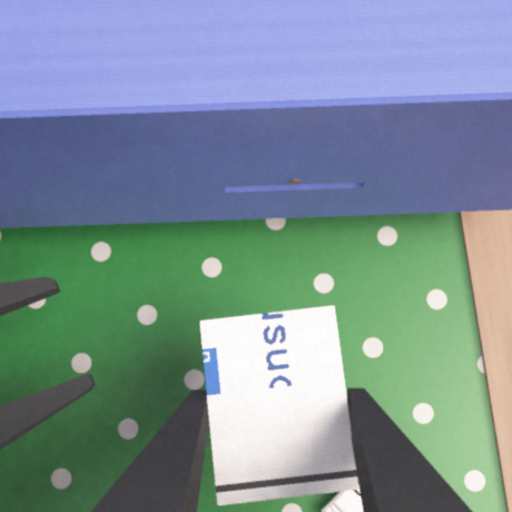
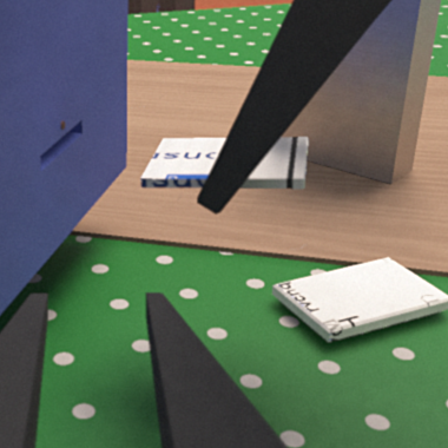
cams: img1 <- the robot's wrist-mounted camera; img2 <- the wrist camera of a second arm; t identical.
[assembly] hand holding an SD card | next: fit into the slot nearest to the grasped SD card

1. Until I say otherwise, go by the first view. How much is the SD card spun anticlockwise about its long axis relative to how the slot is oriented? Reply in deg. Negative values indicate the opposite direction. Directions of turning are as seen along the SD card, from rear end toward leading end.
0.0
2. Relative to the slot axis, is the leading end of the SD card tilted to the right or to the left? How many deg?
4.7° left
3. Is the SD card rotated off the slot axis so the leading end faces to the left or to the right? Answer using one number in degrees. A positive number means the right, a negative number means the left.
-4.7
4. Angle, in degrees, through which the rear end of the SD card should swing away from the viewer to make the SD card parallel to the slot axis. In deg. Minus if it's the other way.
5.6
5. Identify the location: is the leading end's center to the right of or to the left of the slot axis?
Left
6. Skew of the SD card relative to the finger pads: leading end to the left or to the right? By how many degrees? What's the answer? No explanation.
5.9° left
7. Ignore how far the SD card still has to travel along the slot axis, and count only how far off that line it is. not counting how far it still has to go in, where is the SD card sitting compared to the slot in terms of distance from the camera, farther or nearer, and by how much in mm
nearer, 0.8 mm
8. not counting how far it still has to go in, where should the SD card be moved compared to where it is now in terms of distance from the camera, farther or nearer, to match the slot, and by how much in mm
farther, 0.8 mm
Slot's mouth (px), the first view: (294, 187)
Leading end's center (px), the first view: (267, 314)
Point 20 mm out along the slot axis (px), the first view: (298, 295)
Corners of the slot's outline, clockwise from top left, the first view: (224, 187), (365, 182), (362, 187), (225, 192)
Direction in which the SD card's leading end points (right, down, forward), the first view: [-0.11, -0.97, 0.23]
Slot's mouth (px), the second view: (62, 144)
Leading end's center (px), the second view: (152, 161)
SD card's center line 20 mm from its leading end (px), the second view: (246, 161)
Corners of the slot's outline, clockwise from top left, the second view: (40, 155), (82, 119), (82, 133), (40, 171)
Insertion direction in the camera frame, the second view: [-0.93, -0.13, 0.33]
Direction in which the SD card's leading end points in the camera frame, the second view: [-0.95, -0.01, 0.30]
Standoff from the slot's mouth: 23.3 mm
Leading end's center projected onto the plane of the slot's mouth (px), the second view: (53, 149)
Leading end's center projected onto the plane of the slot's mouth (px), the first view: (263, 187)
